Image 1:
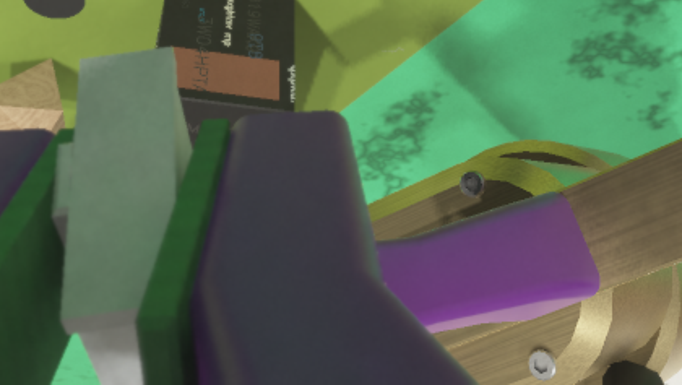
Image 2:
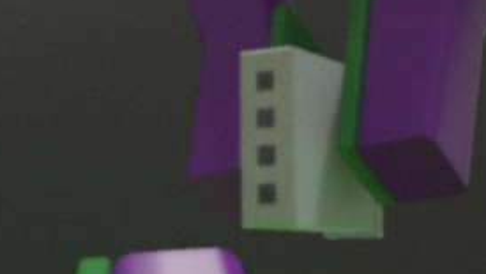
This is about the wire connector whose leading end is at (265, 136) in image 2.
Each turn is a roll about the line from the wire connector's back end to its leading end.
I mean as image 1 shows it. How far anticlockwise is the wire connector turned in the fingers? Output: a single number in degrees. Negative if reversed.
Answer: +6

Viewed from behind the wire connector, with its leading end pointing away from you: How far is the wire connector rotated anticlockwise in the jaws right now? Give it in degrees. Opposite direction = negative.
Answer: +6

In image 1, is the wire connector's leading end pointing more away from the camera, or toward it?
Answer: Away

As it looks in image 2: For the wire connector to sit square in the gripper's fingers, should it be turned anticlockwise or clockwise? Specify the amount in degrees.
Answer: 6 deg anticlockwise
